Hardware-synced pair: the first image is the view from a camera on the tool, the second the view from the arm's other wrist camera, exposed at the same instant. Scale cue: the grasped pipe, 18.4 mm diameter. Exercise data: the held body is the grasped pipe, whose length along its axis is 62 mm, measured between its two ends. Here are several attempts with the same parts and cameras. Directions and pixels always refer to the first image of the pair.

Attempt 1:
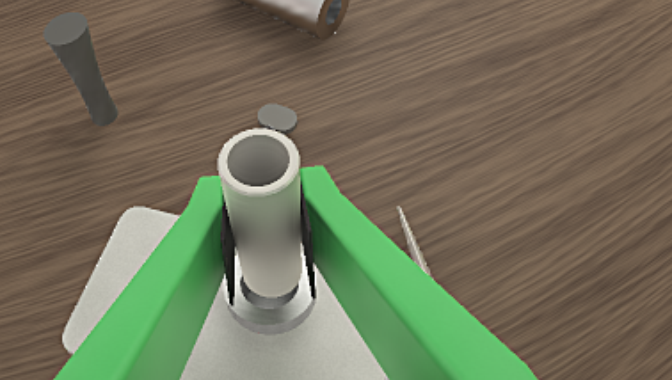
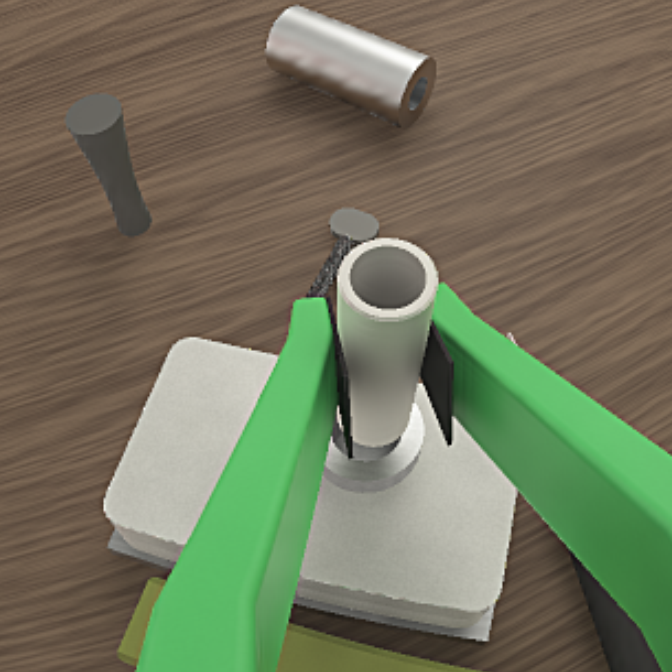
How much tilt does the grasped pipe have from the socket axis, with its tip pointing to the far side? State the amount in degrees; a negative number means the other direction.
4

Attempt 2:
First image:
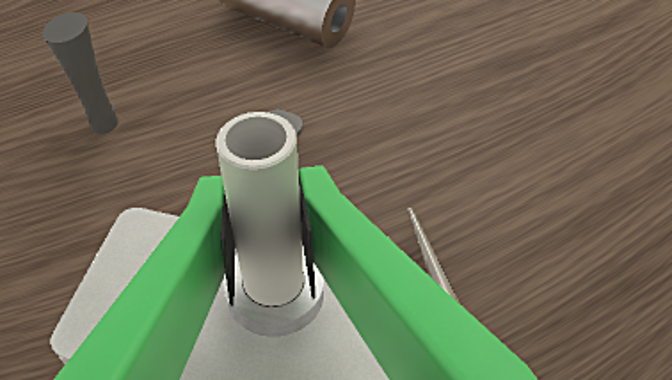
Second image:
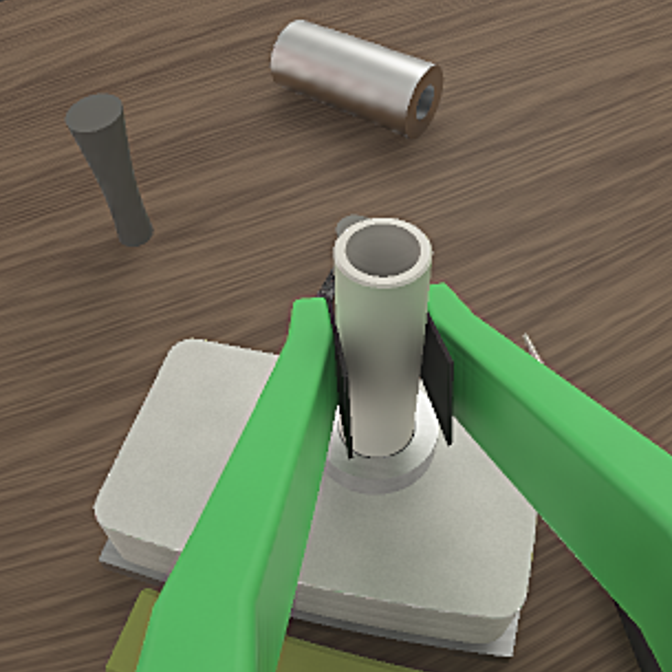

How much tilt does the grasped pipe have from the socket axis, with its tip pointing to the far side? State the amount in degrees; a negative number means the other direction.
0

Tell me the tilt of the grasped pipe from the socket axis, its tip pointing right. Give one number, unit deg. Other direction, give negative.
0

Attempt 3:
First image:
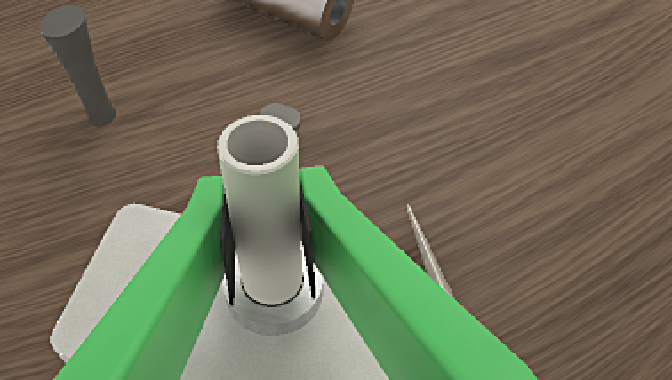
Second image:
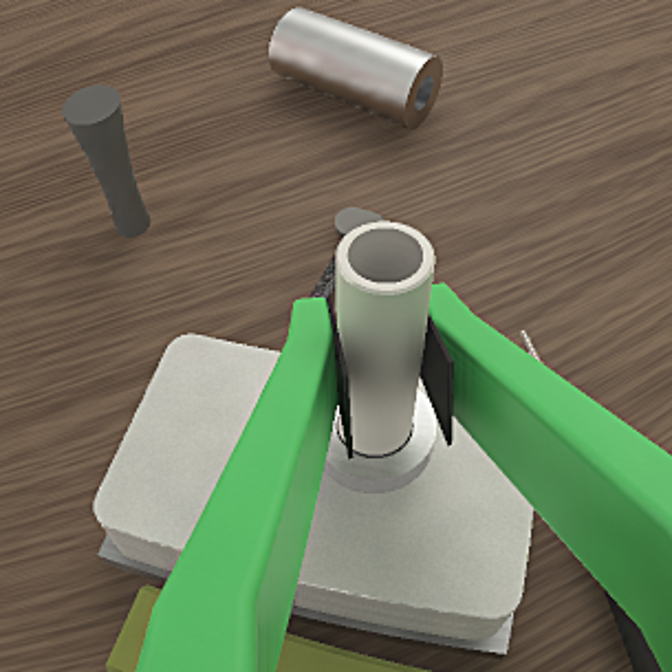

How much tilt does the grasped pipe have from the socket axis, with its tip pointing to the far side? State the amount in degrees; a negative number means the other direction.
0

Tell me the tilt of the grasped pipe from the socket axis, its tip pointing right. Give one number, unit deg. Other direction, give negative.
0
